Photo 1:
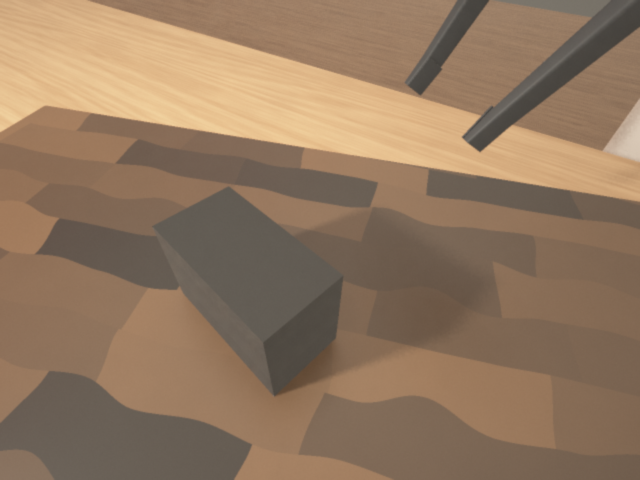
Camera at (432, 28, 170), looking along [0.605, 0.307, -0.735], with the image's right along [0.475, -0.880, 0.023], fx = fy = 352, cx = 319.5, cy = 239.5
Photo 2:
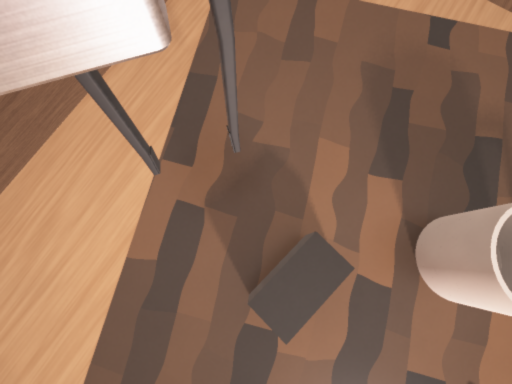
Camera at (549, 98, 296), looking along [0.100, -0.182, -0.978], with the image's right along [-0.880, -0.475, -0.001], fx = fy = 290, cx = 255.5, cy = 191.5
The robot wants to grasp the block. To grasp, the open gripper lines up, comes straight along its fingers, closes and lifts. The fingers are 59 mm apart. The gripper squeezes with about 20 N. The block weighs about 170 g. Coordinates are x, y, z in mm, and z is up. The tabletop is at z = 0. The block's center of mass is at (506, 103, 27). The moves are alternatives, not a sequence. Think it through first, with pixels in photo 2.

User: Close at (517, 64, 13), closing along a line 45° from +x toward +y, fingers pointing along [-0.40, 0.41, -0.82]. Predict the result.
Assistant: Open fingertips: (273, 247) and (331, 229)
Their height above the table: 13 mm
Way in: clear.
The fingers overlap it by 12 mm from their tips.
They meet a corner or a slope.
That's too steep for friction to hold.
Answer: It slips out as the fingers close.

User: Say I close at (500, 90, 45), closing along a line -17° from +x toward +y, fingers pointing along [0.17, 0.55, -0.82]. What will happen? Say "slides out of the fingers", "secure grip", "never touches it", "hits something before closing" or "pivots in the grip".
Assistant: Open fingertips: (287, 248) and (339, 300)
Their height above the table: 45 mm
Way in: clear.
The fingers overlap it by 16 mm from their tips.
Width at the pads: 41 mm
Once gripped, the pads press on it head-on.
Weight: about 170 g
Center of mass: (297, 282)
The pads can hold that.
Answer: secure grip

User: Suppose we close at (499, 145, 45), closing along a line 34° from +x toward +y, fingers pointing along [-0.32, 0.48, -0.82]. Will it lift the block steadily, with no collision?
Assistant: Open fingertips: (247, 340) and (320, 333)
Their height above the table: 45 mm
Way in: clear.
The fingers overlap it by 15 mm from their tips.
They meet a corner or a slope.
That's too steep for friction to hold.
Answer: No

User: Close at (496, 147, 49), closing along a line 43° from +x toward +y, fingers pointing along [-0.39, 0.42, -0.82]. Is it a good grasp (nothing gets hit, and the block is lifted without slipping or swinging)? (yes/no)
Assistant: Open fingertips: (249, 353) and (321, 332)
Their height above the table: 49 mm
Way in: clear.
The fingers overlap it by 11 mm from their tips.
They meet a corner or a slope.
That's too steep for friction to hold.
Answer: no

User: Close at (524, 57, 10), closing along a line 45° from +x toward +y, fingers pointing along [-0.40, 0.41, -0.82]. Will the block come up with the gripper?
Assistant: Open fingertips: (270, 237) and (327, 220)
Their height above the table: 10 mm
Way in: clear.
Between the pads: nothing. They close 3 mm to the side of it.
Answer: No
